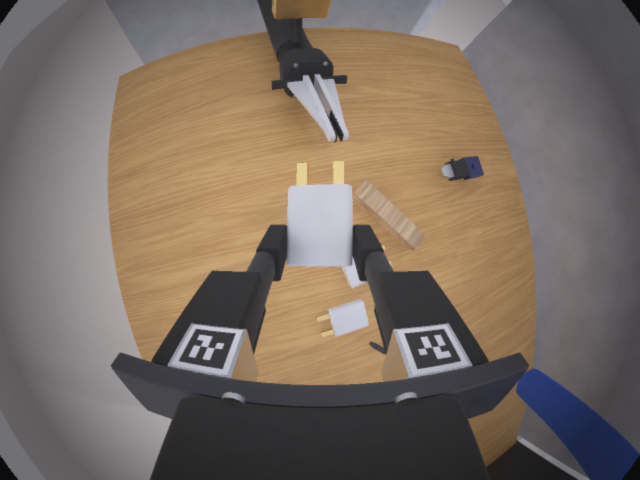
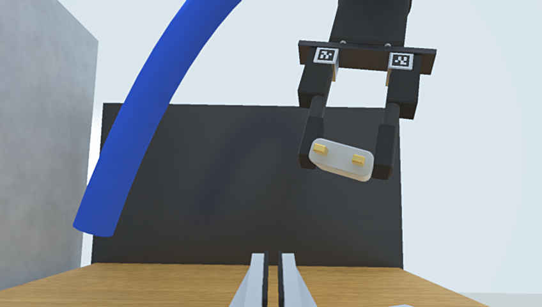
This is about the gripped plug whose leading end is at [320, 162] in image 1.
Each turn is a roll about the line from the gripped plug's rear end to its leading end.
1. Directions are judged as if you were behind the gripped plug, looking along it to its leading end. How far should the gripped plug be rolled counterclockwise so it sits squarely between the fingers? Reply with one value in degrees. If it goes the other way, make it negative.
-8.2

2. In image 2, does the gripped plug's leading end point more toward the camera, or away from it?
Toward

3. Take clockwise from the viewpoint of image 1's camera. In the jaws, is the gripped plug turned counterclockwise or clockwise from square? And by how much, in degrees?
8.2° counterclockwise

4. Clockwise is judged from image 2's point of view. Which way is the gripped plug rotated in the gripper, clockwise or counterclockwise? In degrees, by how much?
8.2° clockwise
